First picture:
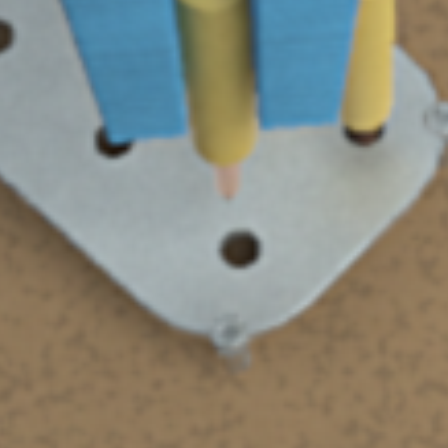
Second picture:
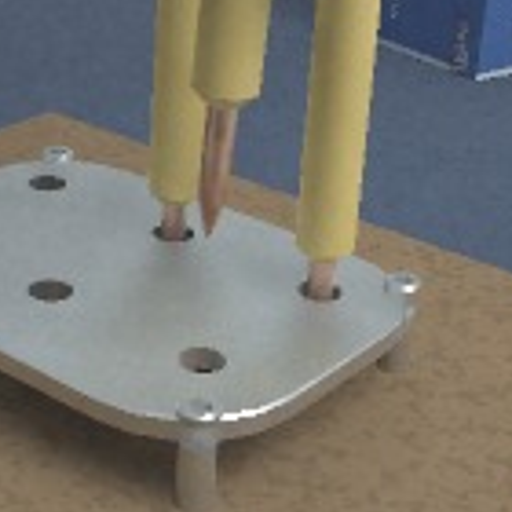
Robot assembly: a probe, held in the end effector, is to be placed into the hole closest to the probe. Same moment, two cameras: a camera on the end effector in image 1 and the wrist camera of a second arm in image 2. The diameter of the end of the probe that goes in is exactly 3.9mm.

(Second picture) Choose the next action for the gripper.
Tilt the probe's back end 3° left, pivoting on its tip. Then push it straight in.
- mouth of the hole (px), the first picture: (240, 249)
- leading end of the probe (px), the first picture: (229, 199)
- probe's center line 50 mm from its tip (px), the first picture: (214, 21)
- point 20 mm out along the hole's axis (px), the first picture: (229, 197)
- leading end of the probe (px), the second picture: (207, 237)
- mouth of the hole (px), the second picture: (201, 359)
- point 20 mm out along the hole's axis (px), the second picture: (210, 223)
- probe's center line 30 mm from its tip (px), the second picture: (233, 13)
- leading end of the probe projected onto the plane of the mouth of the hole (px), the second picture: (199, 357)
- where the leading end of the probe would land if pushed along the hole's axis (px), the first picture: (238, 245)
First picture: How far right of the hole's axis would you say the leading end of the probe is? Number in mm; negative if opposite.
-0.1
